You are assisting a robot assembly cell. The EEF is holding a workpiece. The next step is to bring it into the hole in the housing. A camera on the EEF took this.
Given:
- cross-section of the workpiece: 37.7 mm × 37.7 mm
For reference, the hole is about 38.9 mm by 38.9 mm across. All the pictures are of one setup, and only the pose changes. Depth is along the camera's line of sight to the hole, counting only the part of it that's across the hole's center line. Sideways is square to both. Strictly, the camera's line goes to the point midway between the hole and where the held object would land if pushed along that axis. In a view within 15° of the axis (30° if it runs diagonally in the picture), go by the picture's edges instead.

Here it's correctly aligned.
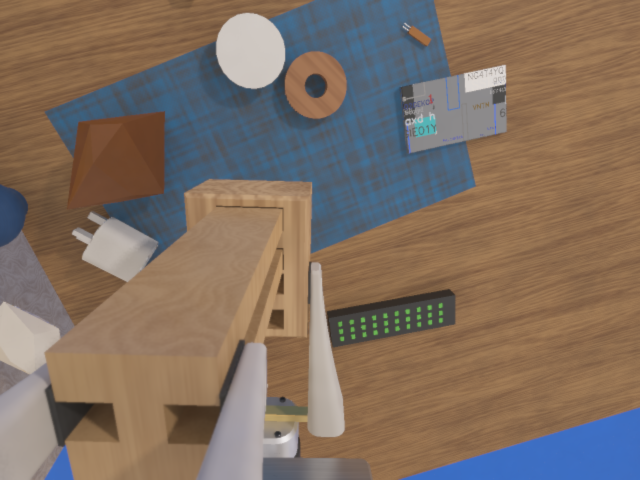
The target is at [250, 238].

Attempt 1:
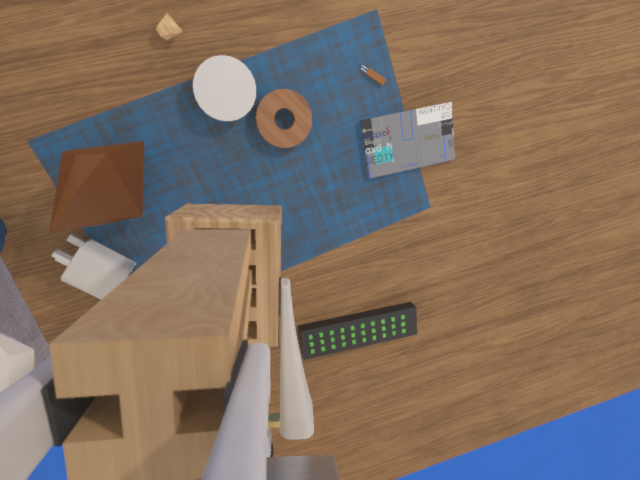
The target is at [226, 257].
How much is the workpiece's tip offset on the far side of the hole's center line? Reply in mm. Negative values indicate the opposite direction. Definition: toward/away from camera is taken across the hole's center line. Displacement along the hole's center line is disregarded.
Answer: -4.7
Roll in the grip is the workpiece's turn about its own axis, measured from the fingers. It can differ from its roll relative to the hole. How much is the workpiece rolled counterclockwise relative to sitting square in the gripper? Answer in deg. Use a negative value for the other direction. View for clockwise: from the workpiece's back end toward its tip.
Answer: +0.5
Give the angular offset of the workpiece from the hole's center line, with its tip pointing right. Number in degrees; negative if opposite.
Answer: -2.1
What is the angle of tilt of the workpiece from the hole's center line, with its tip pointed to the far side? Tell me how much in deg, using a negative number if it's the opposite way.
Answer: +5.2
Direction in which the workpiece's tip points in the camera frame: [-0.14, -0.20, 0.97]
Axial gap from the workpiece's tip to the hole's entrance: 23.8 mm

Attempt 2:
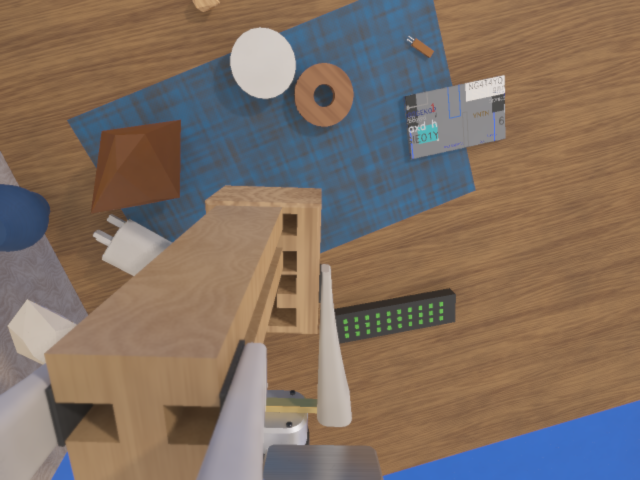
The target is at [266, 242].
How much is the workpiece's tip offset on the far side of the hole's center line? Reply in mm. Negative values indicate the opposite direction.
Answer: -4.8
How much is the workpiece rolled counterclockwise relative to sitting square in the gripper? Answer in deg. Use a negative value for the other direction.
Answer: 0.0
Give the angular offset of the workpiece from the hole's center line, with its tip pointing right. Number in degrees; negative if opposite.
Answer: 0.0
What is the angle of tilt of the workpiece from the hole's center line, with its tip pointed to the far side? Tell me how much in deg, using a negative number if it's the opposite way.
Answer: -0.1
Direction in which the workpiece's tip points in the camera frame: [0.01, -0.32, 0.95]
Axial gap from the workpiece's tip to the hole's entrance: 16.8 mm

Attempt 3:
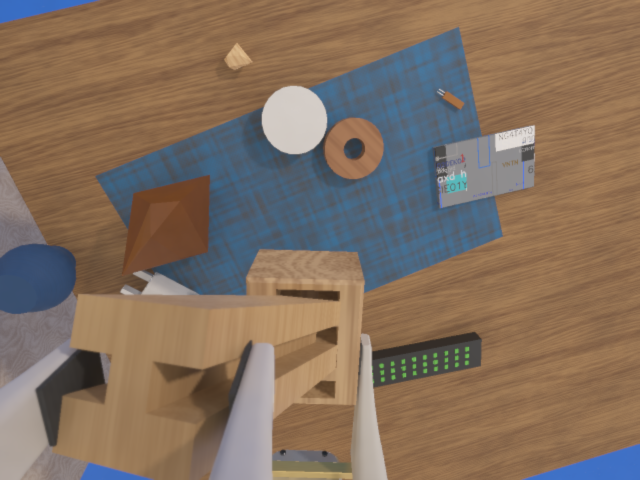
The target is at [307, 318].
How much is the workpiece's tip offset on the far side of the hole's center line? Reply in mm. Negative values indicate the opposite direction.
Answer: -0.2
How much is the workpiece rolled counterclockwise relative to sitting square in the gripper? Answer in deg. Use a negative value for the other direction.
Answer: -3.7
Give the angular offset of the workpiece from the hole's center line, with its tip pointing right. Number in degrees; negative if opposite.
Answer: +16.9
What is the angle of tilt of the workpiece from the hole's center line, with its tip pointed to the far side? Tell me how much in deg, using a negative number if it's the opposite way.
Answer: +25.4
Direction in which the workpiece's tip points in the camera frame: [0.26, 0.14, 0.95]
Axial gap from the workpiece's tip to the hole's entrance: 14.7 mm

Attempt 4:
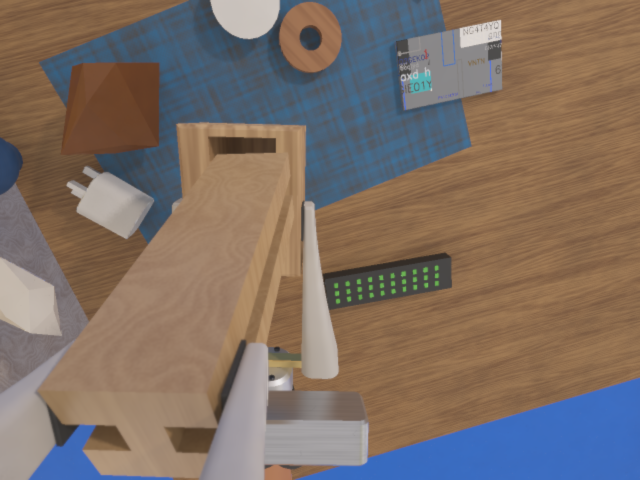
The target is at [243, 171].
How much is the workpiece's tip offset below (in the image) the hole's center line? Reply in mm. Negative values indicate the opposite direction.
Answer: +5.9
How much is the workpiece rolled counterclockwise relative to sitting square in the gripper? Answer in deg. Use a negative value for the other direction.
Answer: +4.1
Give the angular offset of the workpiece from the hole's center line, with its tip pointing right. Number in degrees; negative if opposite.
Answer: +2.6
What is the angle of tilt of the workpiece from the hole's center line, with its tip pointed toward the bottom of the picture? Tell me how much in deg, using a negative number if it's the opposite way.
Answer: -15.7
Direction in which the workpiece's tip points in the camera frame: [0.05, -0.56, 0.83]
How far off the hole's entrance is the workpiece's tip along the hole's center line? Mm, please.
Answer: Can't tell exactly when looking along the axis: probably 1 to 25 mm. A look from the side would settle it.

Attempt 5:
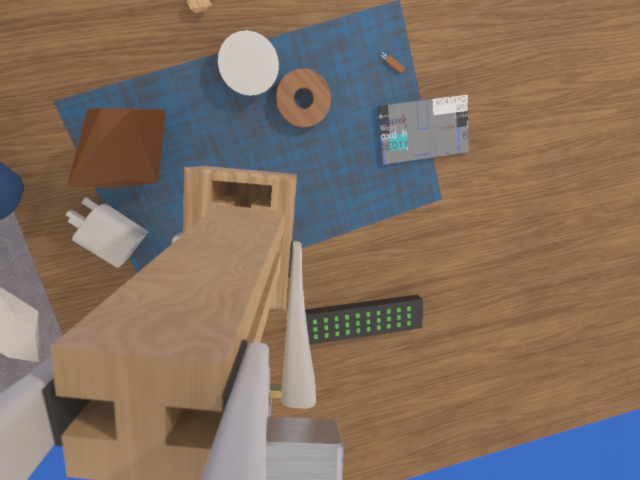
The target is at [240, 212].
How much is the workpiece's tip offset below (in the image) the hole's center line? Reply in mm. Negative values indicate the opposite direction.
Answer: +11.6
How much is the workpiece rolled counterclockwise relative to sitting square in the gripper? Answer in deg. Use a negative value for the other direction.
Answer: -4.8
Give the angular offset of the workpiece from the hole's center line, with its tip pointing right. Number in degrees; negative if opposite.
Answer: +2.8
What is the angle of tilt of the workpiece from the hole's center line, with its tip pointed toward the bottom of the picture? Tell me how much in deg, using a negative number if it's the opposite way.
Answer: -5.9
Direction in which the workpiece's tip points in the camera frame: [0.01, -0.31, 0.95]
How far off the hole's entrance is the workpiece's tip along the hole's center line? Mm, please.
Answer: Can't tell exactly when looking along the axis: probably 14 to 41 mm. A look from the side would settle it.

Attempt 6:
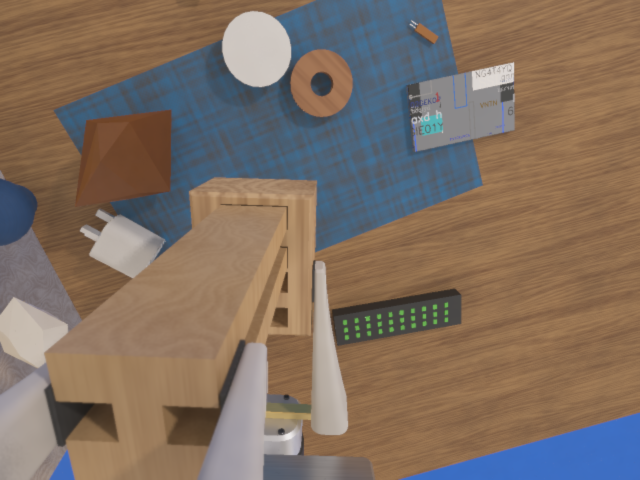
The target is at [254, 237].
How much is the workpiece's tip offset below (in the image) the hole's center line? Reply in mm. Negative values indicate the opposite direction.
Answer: -0.4
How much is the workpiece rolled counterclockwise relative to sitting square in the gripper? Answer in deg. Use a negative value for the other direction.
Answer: 0.0
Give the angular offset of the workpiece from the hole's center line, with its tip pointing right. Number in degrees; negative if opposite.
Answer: 0.0
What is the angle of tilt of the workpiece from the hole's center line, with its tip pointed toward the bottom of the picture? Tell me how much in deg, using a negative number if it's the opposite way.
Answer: -0.2
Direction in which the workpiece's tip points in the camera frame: [0.03, -0.32, 0.95]
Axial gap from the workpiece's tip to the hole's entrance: 2.2 mm

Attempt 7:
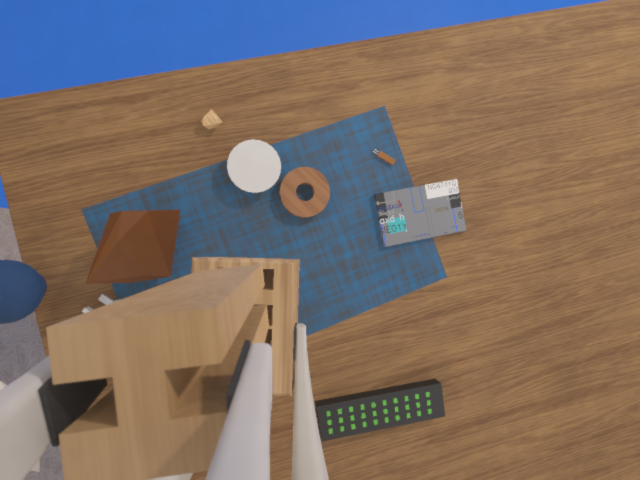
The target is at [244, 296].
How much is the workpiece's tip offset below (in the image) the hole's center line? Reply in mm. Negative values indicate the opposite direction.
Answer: -2.8
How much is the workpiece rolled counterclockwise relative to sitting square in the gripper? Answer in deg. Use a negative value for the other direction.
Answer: +7.6
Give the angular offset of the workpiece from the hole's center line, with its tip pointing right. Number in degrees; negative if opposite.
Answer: -4.1
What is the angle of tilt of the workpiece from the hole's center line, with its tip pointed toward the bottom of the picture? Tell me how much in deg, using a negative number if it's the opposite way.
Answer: -2.4
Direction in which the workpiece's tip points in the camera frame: [-0.07, -0.01, 1.00]
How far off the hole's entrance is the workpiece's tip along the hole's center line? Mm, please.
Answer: Can't tell exactly when looking along the axis: probably 15 to 42 mm. A look from the side would settle it.
